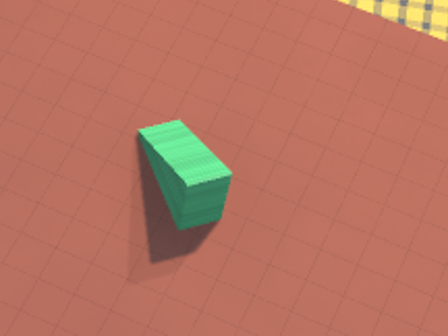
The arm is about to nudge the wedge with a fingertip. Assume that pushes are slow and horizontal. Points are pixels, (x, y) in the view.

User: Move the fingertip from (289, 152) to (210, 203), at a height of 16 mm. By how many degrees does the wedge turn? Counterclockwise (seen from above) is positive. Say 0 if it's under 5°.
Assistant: -32
